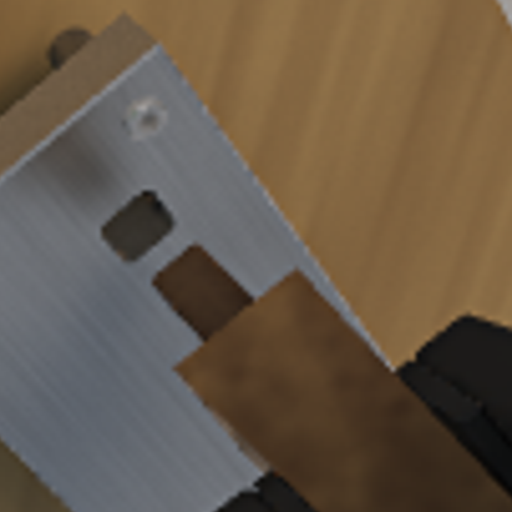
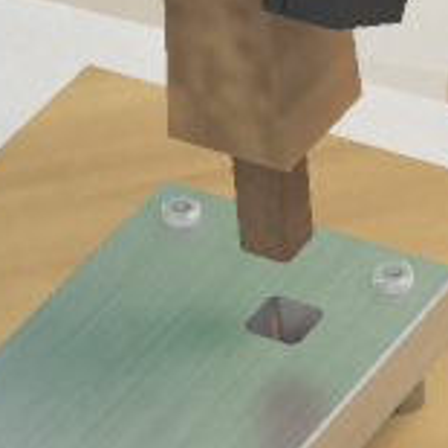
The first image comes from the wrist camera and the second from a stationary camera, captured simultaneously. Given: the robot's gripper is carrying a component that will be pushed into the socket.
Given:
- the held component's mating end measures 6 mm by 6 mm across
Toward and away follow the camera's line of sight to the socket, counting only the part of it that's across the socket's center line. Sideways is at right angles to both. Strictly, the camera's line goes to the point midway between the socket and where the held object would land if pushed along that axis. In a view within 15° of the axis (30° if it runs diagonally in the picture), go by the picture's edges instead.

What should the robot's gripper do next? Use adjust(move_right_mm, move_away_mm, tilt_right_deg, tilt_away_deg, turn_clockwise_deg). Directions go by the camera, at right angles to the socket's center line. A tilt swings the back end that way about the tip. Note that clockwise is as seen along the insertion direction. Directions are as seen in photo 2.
adjust(0.0, 0.0, 0, 0, 0)
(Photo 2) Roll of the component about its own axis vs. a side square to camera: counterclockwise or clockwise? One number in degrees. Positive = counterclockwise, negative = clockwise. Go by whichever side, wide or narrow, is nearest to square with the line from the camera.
-33.7
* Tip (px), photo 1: (186, 276)
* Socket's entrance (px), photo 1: (138, 227)
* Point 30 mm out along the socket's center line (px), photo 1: (293, 387)
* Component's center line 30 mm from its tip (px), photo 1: (353, 449)
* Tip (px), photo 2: (277, 242)
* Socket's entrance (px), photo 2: (284, 320)
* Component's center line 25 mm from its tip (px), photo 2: (258, 40)
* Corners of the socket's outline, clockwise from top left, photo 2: (272, 293), (328, 311), (295, 347), (239, 328)
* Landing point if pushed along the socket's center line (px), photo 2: (284, 320)
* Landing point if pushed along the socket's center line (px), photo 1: (138, 227)
